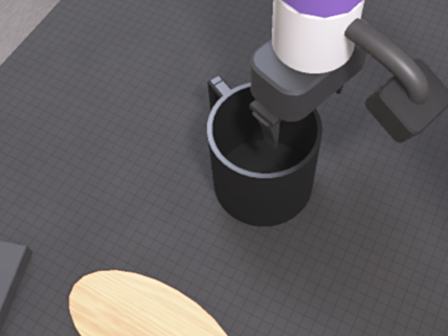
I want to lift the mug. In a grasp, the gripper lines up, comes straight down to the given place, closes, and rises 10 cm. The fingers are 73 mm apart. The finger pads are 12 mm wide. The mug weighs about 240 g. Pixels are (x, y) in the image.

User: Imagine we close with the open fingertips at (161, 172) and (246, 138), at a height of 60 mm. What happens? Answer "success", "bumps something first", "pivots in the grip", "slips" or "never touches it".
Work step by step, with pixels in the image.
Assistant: Way in: clear.
The fingers overlap it by 28 mm from their tips.
Width at the pads: 6 mm
Once gripped, the pads press on it head-on.
Weight: about 240 g
Center of mass: (259, 155), 39 mm horizontally from the middle of where it's gripped
The pads can hold that.
Answer: success
